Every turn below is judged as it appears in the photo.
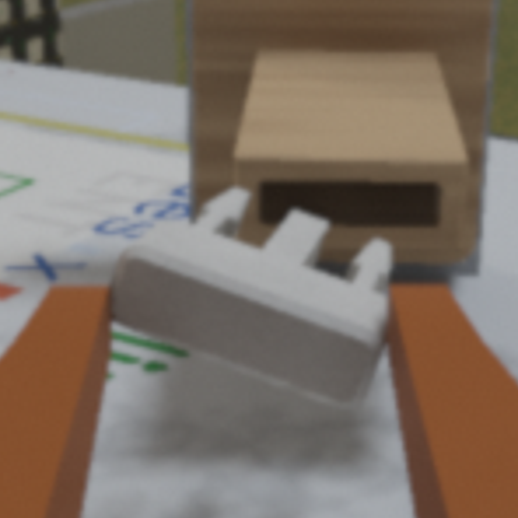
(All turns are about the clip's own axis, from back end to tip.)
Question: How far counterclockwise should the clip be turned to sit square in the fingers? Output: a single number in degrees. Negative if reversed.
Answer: 18
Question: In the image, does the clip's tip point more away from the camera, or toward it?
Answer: away
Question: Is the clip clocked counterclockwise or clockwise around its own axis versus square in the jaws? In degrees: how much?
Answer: clockwise, 18 degrees
